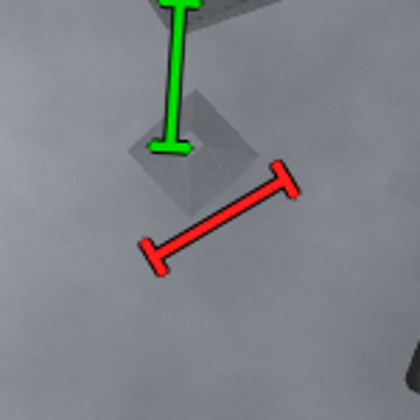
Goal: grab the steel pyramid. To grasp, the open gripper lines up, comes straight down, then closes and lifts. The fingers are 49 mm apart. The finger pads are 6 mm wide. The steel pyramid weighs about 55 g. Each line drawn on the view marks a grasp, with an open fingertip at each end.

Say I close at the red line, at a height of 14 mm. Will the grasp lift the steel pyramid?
No.
